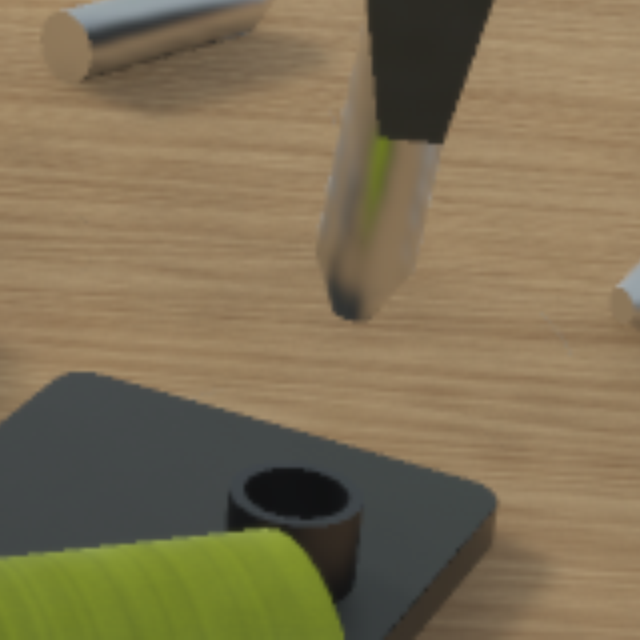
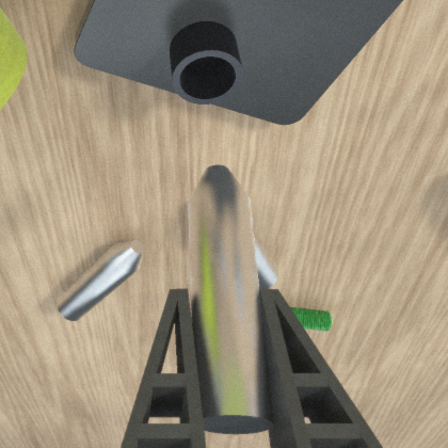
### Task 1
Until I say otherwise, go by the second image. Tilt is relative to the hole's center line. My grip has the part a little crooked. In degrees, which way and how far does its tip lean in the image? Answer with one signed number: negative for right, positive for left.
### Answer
-4°

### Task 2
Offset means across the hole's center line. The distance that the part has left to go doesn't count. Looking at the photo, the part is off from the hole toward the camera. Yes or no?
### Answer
No

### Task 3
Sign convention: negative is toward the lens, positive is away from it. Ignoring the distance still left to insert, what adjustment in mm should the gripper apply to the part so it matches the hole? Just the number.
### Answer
-4.2

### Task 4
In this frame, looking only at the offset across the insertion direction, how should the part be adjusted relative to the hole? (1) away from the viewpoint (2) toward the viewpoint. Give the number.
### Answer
2

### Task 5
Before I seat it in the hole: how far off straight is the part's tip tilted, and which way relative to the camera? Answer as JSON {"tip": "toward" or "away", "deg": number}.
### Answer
{"tip": "toward", "deg": 5}

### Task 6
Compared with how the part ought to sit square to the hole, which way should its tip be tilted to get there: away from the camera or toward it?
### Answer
Away from the camera

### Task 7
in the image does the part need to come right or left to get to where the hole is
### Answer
right

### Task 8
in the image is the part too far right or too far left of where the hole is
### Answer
too far left

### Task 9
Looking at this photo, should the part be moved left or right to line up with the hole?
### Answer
It should be moved right.
